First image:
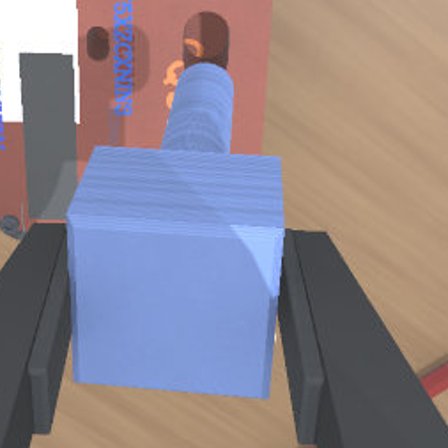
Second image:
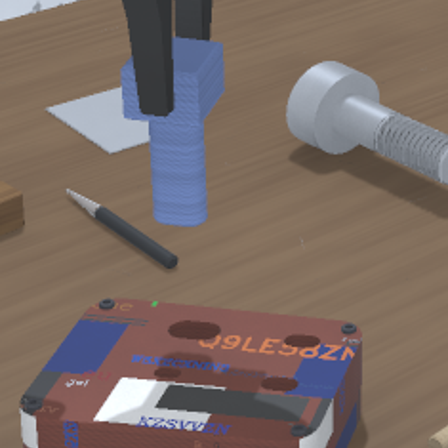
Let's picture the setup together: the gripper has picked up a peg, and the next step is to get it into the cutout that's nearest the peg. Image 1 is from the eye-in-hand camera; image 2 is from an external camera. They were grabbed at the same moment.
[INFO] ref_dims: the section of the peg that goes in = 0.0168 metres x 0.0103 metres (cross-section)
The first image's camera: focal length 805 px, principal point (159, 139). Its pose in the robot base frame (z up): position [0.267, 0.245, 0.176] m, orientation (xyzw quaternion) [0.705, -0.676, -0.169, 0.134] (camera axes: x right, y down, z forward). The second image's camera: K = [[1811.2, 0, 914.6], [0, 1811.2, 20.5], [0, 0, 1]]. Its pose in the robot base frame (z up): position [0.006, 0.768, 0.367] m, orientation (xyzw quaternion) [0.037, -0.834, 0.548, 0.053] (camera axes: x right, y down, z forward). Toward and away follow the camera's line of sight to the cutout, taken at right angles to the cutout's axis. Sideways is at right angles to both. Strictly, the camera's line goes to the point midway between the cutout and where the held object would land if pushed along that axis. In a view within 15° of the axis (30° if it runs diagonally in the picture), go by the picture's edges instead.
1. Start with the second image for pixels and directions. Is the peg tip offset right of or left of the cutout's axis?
Left
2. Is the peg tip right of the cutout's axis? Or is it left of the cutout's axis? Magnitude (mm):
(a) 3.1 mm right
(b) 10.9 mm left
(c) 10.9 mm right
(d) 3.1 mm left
d
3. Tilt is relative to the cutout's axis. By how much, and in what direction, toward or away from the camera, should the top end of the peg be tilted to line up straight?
3° away from the camera
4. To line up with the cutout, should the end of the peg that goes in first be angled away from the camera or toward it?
toward
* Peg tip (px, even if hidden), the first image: (204, 105)
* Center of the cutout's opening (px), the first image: (205, 47)
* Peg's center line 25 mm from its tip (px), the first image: (194, 166)
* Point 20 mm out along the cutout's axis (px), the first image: (205, 76)
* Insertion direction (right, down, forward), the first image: [0.06, -0.42, 0.91]
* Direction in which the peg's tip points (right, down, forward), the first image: [0.11, -0.42, 0.90]
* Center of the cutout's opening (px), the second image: (194, 330)
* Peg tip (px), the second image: (180, 218)
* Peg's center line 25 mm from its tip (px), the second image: (177, 154)
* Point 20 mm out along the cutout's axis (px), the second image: (192, 280)
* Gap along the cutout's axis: 43.8 mm
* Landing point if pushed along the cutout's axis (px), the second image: (184, 329)
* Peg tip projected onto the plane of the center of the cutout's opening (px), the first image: (205, 33)
